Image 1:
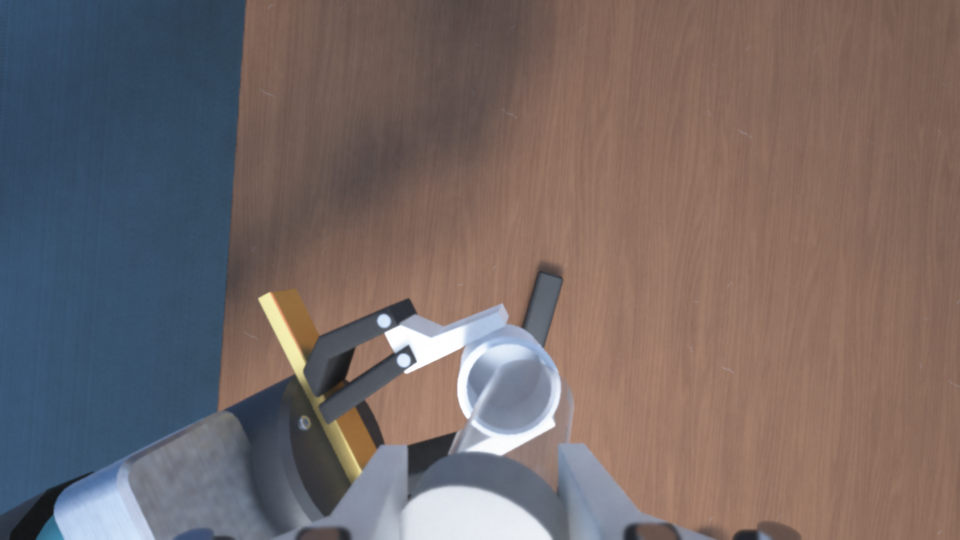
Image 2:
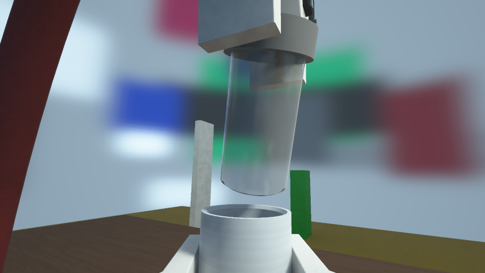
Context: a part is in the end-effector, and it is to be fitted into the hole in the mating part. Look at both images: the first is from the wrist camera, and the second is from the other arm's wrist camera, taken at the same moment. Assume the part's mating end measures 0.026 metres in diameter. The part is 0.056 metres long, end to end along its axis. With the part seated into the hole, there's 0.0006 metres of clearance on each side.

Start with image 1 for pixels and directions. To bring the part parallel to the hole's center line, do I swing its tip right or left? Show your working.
Tip at [529, 399]
30 mm back along its center line: [507, 465]
If it were straight, that would be at [545, 438]
The difference has a component of 45.3 px left
At about 4.42 px/mm, that's 45.3 / 4.42 = 10.2 mm
Its back end leans asin(10.2 / 30) = 20° that way, so its tip points right
=> left
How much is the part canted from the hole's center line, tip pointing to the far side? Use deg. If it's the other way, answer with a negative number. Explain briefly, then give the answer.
Tip at [529, 399]
30 mm back along its center line: [507, 465]
If it were straight, that would be at [545, 438]
The difference has a component of 15.8 px to the far side
At about 4.38 px/mm, that's 15.8 / 4.38 = 3.6 mm
Its back end leans asin(3.6 / 30) = 7° that way, so its tip points to the near side
=> -7
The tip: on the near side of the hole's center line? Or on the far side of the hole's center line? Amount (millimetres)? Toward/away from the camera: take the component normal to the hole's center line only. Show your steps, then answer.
Image 1: tip at [529, 399], hole at [509, 388]
Image 2: tip at [253, 182], hole at [246, 209]
Let g be the gap along the axis, d the offset away from image 1's camera, and s the offset to the right in image 1
s ≈ 4.5 mm
In image 1 it looks 4.5 mm out along the axis: 0.28 g + 0.96 d - 0.05 s = 4.5
In image 2 it looks 10.4 mm out along the axis: 0.99 g - 0.01 d + 0.15 s = 10.4
Solving: g = 9.8 mm, d = 2.1 mm
=> far side, 2.1 mm
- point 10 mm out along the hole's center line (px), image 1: [512, 397]
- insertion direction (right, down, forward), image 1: [-0.02, -0.01, 1.00]
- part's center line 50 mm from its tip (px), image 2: [268, 47]
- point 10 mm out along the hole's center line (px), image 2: [246, 182]
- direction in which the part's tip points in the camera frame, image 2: [-0.10, 0.97, 0.20]
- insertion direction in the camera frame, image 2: [-0.02, 0.99, -0.16]
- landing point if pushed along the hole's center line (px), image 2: [252, 208]
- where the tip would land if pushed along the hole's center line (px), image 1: [525, 389]
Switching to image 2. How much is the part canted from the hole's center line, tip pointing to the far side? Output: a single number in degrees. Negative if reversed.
21
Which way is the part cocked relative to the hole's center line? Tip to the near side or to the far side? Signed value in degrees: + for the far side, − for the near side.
21
